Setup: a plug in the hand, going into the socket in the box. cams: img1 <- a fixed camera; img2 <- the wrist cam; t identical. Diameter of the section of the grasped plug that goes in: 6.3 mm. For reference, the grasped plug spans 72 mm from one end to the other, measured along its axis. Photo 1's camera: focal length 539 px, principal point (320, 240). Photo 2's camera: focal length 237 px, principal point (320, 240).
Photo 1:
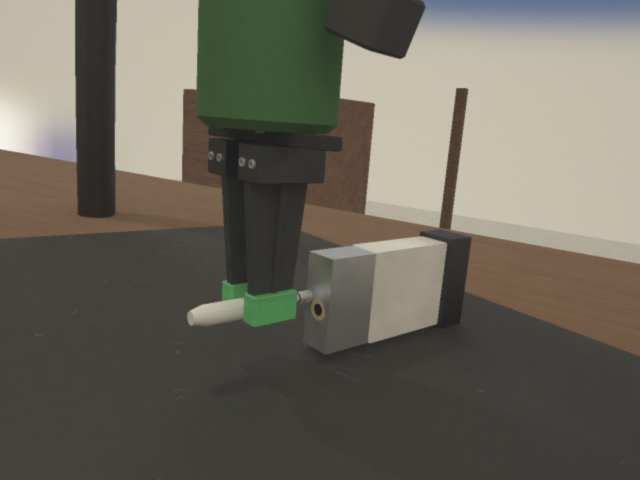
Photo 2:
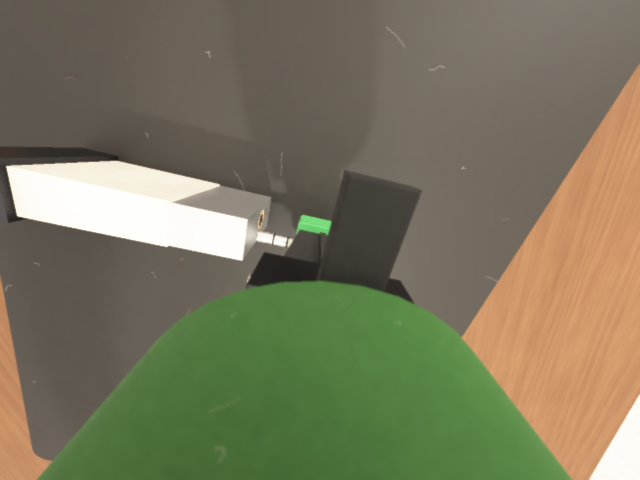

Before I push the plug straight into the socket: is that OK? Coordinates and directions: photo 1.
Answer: Not yet. Move the plug 8.5 mm down in the image and 4.2 mm toward the camera. Then slide it straight in.
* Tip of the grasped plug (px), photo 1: (310, 295)
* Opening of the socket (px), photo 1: (318, 309)
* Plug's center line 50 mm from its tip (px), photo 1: (231, 310)
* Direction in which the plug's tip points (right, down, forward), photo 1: [0.77, -0.08, 0.63]
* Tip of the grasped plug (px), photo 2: (256, 235)
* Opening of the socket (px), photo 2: (261, 219)
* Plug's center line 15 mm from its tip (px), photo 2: (283, 241)
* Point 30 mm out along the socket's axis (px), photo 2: (313, 231)
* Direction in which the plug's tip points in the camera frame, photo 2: [-0.97, -0.21, -0.08]
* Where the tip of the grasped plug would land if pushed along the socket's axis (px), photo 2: (256, 235)
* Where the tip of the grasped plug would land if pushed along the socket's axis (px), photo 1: (310, 295)
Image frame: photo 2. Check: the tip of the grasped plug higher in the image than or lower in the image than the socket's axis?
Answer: Lower
